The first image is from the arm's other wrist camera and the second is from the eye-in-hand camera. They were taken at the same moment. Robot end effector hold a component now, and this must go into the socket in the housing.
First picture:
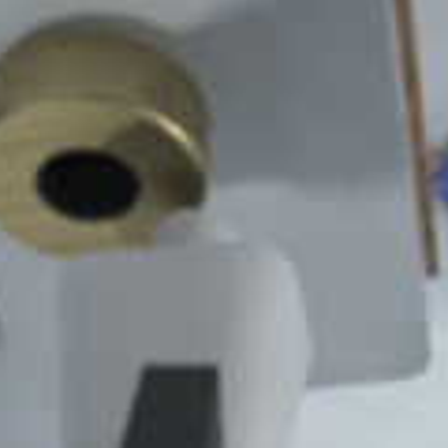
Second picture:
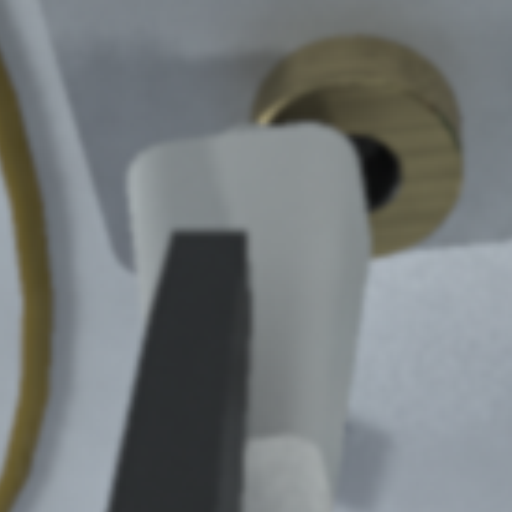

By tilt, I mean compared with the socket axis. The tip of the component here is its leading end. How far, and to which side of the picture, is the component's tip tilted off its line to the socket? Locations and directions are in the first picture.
3° to the right
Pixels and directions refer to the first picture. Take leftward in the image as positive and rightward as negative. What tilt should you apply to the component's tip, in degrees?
3°
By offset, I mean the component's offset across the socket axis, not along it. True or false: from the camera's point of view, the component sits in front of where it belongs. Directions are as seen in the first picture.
False
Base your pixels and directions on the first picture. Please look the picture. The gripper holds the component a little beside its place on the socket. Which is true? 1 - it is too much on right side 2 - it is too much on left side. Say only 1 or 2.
1
